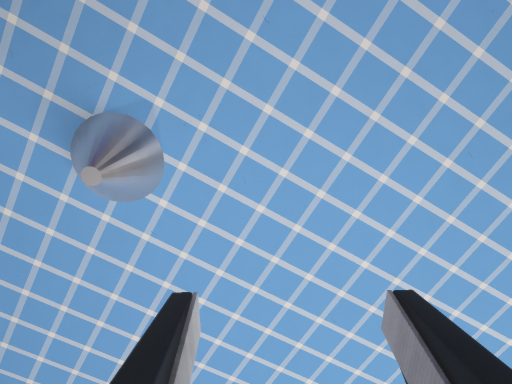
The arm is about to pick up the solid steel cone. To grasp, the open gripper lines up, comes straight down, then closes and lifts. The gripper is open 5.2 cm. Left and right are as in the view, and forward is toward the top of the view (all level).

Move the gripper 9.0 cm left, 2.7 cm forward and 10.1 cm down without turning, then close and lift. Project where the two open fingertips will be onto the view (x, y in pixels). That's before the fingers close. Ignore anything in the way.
[62, 143] and [157, 143]

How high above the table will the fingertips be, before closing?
2.2 cm

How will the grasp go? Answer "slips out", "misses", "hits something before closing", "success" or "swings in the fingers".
slips out

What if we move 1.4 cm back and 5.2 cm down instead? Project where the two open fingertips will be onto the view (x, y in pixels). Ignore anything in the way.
[219, 256] and [335, 255]

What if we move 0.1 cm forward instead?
[199, 308] and [384, 306]

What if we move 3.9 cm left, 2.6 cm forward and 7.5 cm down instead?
[139, 158] and [249, 157]
